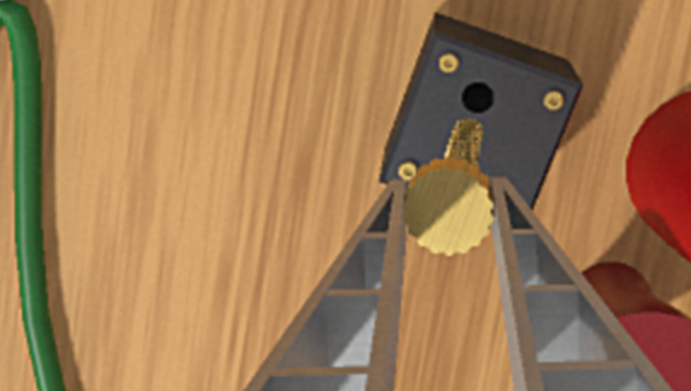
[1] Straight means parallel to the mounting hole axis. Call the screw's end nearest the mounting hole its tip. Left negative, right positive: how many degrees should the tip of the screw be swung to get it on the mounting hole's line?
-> -6°

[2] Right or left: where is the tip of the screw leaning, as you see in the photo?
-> right

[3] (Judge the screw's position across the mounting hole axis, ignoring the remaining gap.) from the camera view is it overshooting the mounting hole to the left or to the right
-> to the left

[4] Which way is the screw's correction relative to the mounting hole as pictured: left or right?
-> Right

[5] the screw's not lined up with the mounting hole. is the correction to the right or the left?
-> to the right
